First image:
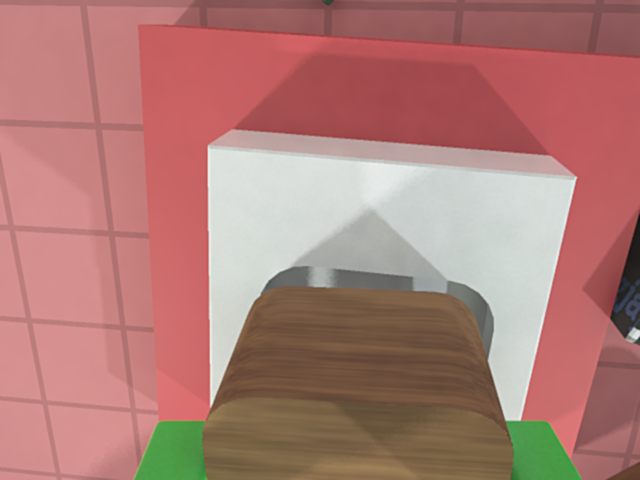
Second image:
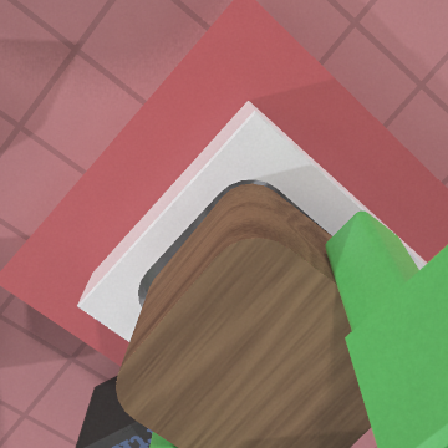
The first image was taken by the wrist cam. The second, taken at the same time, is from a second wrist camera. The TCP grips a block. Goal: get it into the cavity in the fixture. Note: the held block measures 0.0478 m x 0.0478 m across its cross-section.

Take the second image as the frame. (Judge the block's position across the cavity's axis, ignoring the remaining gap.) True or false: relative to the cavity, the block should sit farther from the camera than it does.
True
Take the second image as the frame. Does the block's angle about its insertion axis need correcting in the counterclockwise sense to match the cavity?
No.
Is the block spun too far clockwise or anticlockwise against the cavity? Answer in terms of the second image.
anticlockwise
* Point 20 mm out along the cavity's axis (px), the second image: (261, 332)
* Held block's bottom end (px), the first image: (358, 384)
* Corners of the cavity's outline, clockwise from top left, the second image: (247, 162), (380, 277), (258, 396), (121, 298)
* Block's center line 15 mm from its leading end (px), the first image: (356, 433)
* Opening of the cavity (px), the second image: (253, 288)
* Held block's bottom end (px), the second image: (258, 290)
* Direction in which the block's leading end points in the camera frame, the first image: [0.09, -0.41, 0.91]
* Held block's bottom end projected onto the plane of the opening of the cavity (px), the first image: (359, 375)
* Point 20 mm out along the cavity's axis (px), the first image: (363, 435)
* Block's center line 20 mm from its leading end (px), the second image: (263, 335)
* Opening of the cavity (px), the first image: (367, 375)
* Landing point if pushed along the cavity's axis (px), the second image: (257, 283)
